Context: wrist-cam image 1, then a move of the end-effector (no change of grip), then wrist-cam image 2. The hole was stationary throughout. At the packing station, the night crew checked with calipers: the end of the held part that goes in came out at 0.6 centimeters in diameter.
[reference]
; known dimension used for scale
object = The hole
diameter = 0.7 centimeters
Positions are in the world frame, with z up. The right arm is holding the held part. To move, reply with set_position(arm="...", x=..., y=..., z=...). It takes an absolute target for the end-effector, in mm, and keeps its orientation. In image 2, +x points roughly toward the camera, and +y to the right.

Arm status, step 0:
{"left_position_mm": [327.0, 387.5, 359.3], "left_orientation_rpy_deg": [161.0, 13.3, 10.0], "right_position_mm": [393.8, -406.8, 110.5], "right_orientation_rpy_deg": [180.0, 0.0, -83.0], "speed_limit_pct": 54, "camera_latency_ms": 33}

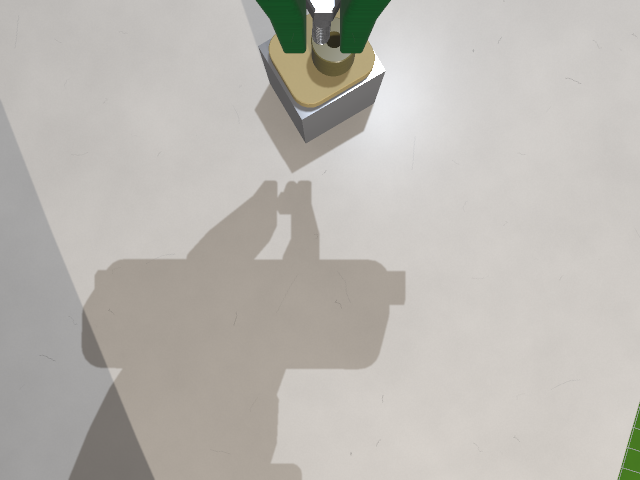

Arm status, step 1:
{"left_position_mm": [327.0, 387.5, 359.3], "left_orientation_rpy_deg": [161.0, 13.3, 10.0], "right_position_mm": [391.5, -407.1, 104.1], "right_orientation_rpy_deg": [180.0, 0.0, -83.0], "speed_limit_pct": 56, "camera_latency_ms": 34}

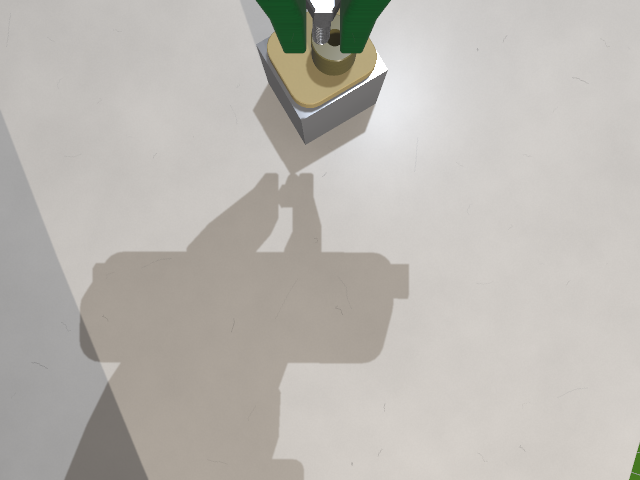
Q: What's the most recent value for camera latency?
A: 34 ms
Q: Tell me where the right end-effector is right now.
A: [391.5, -407.1, 104.1]
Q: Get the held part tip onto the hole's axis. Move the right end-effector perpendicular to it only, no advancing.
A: set_position(arm="right", x=379.1, y=-403.3, z=104.1)
